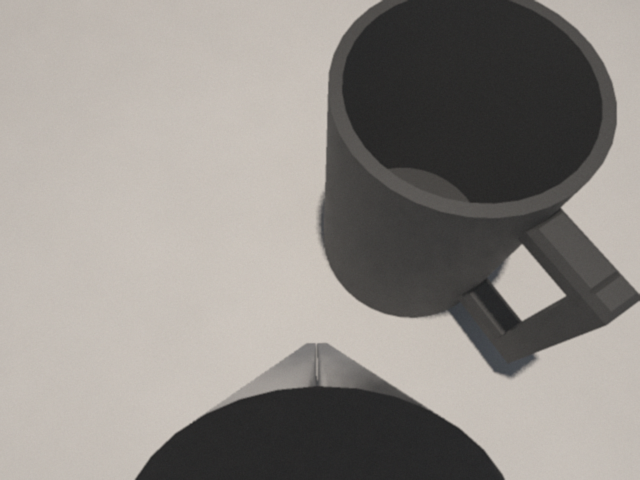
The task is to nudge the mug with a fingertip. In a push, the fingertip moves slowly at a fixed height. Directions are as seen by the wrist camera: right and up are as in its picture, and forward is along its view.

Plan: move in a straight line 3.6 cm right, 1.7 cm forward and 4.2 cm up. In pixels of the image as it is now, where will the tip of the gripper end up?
(435, 200)

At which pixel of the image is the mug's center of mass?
(437, 204)

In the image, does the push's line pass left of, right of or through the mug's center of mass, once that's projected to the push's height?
Through it

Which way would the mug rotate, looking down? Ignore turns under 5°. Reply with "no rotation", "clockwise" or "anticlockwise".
no rotation
